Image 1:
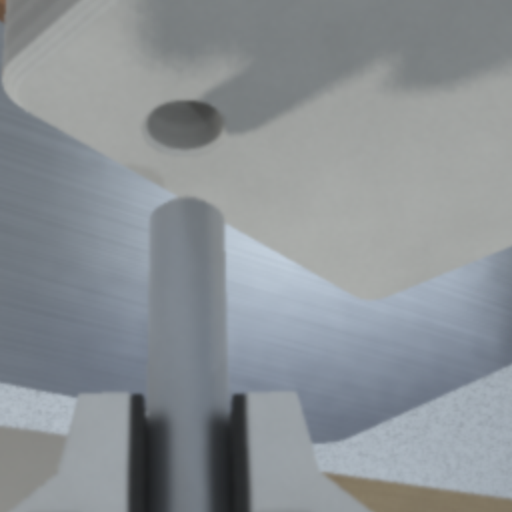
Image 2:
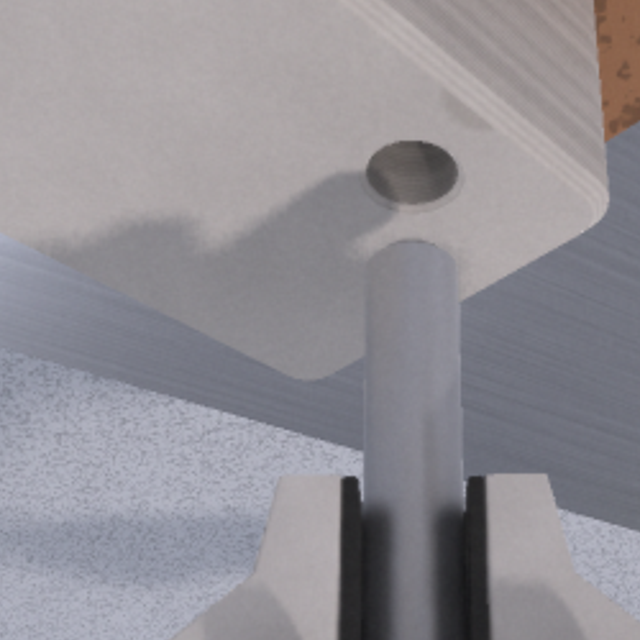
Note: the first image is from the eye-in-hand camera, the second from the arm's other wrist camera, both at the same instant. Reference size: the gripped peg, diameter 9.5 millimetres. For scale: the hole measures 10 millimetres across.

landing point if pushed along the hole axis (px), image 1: [185, 135]
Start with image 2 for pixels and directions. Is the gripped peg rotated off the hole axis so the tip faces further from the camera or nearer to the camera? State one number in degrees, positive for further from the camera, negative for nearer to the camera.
-3
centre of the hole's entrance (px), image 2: [412, 178]
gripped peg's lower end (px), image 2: [411, 257]
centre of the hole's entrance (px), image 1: [185, 129]
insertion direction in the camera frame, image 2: [0.00, -0.91, 0.41]
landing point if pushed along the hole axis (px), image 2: [412, 170]
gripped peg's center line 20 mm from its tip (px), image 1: [187, 353]
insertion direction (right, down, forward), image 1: [-0.03, -0.94, 0.33]
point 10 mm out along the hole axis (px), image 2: [411, 253]
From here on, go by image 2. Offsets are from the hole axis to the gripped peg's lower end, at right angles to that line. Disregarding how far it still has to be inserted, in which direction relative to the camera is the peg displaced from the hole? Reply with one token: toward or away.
toward
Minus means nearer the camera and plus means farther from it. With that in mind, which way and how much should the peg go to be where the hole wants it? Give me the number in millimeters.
+1.2 mm
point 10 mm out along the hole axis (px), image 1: [186, 196]
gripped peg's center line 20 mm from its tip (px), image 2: [412, 430]
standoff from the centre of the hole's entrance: 11.4 mm
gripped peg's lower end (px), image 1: [186, 211]
